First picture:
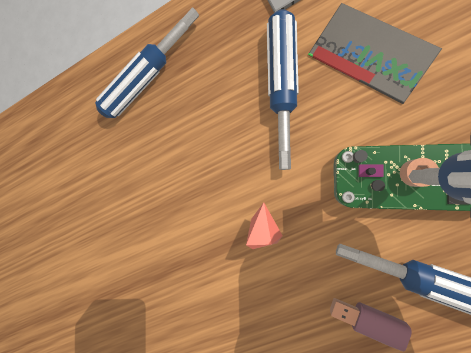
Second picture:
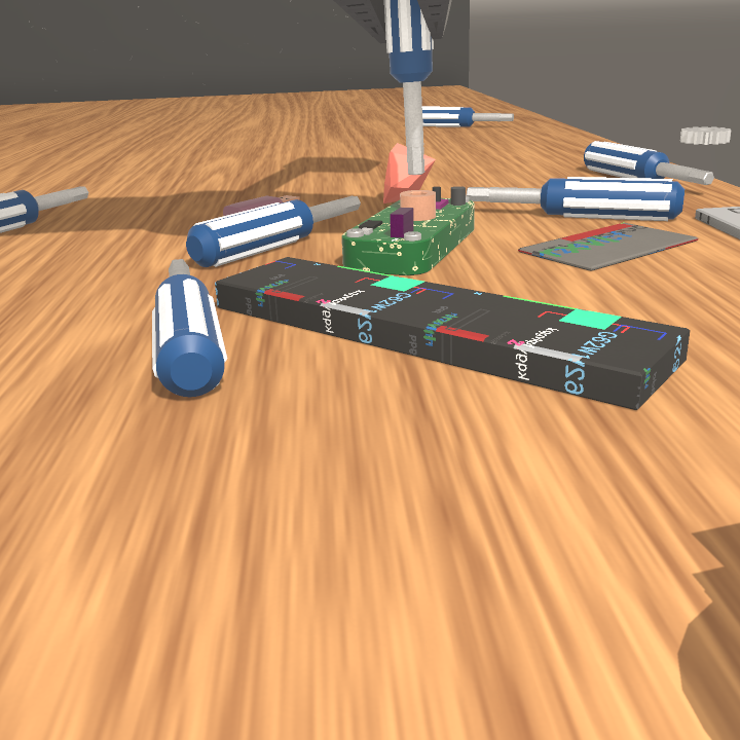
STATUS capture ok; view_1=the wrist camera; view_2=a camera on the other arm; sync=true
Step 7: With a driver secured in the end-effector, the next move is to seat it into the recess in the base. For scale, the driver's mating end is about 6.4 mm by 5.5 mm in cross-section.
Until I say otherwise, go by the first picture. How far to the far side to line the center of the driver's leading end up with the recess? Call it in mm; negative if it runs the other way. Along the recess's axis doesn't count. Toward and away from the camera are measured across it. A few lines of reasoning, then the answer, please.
The first picture: tip at x=416, y=176, recess at x=422, y=172
The second picture: tip at x=416, y=173, recess at x=417, y=193
Let g be the gap along the axis, d the offset away from the first picture's camera, and s the offset downward in the first picture
s ≈ 1.6 mm
In the first picture it looks -2.6 mm out along the axis: 0.38 g + 0.92 d - 0.01 s = -2.6
In the second picture it looks 7.0 mm out along the axis: 0.98 g - 0.18 d + 0.04 s = 7.0
Solving: g = 6.1 mm, d = -5.3 mm
Answer: 5.3

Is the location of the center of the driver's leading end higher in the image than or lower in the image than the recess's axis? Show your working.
Tip at x=416, y=176, recess at x=422, y=172
Gap along the axis ≈ 6.0 mm
Pushed straight in, it lands at x=410, y=177
Its miss has a component of 3.5 px toward the bottom of the picture
Scale that way ≈ 2.2 px/mm
Offset = 3.5 / 2.2 = 1.6 mm
Answer: lower

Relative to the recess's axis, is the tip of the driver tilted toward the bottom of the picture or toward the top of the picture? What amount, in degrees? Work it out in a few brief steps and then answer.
Tip at x=416, y=176
30 mm back along its center line: x=456, y=176
If it were straight, that would be at x=457, y=172
The difference has a component of 3.6 px toward the bottom of the picture
At about 3.11 px/mm, that's 3.6 / 3.11 = 1.2 mm
Its back end leans asin(1.2 / 30) = 2° that way, so its tip points toward the top of the picture
Answer: 2° up
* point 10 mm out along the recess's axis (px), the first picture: x=434, y=170
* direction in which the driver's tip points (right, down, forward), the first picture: [0.24, 0.00, 0.97]
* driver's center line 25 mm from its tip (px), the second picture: x=412, y=102
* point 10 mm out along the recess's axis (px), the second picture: x=417, y=165
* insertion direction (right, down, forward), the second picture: [0.04, 0.92, 0.39]
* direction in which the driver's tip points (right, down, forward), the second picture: [0.07, 0.92, 0.38]
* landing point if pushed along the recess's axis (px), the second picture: x=416, y=190
